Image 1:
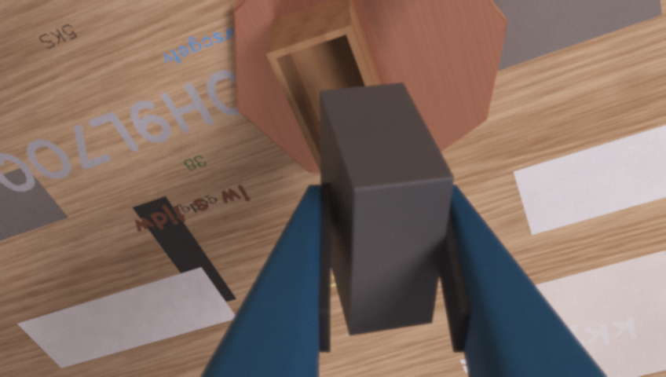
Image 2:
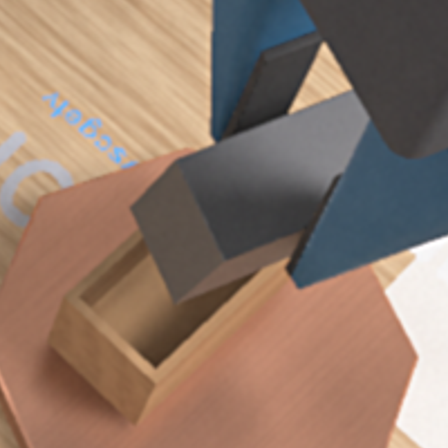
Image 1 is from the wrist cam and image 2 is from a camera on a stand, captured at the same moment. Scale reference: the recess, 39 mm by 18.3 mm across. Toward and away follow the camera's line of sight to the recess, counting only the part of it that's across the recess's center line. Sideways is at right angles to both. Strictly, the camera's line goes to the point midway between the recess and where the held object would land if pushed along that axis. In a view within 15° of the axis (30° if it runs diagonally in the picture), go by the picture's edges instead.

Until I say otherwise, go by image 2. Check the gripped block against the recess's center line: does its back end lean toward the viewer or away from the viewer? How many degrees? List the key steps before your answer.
If it were straight, the gripped block would be seen about 28° from end-on
It's seen about 20° from end-on
Its back end leans 28 - 20 = 8° toward the viewer, so its leading end points away from the viewer
So: toward, 8 degrees
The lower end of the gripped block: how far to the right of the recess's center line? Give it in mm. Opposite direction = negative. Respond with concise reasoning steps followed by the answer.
Leading end at [253, 214], recess at [191, 263]
Gap along the axis ≈ 27.2 mm
Pushed straight in, it lands at [221, 279]
Its miss has a component of 33.3 px to the right
Scale that way ≈ 5.82 px/mm
Offset = 33.3 / 5.82 = 5.7 mm
So: 5.7
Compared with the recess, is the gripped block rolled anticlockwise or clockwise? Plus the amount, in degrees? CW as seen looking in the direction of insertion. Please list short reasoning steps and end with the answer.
Across its leading end, its midline runs from [230, 167] to [276, 263]
Matched to the recess, that would run from [216, 176] to [290, 253]
So it's rolled about 20° clockwise
So: clockwise, 20 degrees
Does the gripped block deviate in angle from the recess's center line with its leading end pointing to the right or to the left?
left
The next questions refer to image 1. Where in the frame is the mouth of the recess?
[337, 112]
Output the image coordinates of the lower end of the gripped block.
[358, 160]
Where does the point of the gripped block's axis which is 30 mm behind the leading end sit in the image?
[393, 253]
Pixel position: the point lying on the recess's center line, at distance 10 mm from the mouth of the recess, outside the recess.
[337, 132]
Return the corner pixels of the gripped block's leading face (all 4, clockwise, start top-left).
[319, 89], [402, 81], [391, 219], [320, 229]
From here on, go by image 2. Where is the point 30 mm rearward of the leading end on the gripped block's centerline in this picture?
[303, 170]
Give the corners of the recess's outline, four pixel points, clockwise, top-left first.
[78, 296], [226, 161], [303, 230], [155, 370]
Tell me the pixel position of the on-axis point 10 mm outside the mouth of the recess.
[202, 240]
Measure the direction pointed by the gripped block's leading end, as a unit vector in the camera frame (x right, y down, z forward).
[-0.08, 0.33, 0.94]
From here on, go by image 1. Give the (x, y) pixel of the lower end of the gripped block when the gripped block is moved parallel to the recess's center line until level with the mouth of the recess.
[355, 100]
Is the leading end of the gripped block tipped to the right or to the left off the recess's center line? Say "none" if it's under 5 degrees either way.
left
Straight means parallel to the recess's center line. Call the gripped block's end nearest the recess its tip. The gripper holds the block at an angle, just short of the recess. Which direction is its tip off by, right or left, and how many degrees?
Left, 11 degrees
